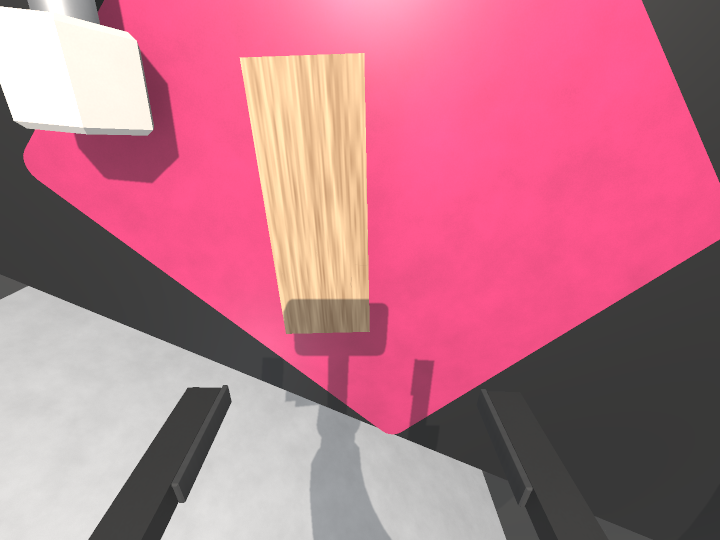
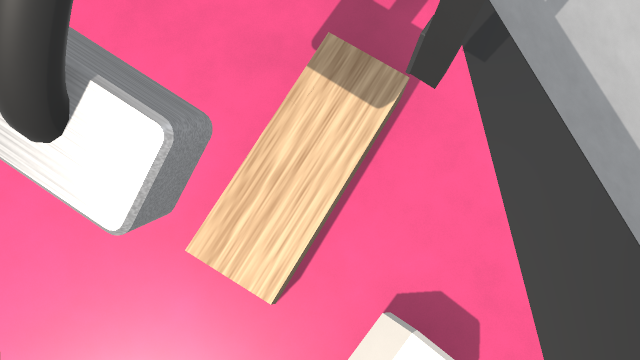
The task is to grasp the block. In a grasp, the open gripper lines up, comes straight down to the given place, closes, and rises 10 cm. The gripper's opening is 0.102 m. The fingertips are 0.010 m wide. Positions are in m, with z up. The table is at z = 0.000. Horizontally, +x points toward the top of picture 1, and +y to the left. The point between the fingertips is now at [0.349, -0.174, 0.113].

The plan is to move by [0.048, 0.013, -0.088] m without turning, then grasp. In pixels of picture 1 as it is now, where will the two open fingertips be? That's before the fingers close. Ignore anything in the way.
[250, 219] and [419, 222]

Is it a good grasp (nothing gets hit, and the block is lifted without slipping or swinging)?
Yes.

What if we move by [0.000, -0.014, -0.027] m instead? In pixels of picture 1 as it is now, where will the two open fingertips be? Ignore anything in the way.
[279, 348] and [486, 352]

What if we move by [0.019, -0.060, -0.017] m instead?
[376, 329] and [608, 333]

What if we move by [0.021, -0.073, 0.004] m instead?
[415, 359] and [688, 363]

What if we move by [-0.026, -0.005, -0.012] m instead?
[260, 412] and [471, 415]
